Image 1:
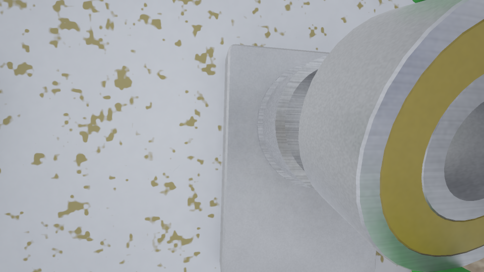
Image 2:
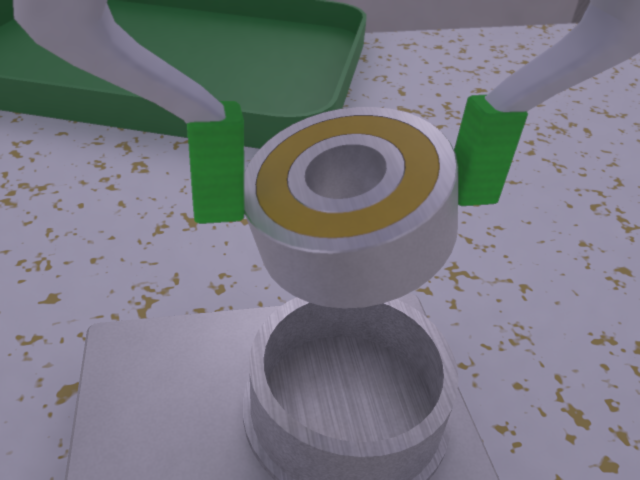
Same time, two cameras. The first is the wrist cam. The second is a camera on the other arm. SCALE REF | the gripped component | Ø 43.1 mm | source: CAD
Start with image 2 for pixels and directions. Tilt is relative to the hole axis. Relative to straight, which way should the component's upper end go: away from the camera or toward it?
Its upper end should go away from the camera.
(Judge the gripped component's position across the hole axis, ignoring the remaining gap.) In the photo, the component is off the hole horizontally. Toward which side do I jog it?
The right side
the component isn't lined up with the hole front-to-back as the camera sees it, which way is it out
back, away from the camera
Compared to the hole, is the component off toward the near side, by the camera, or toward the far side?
Toward the far side, 9.2 mm.
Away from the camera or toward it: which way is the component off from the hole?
away
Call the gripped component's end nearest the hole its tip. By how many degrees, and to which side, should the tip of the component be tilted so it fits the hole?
12° to the left
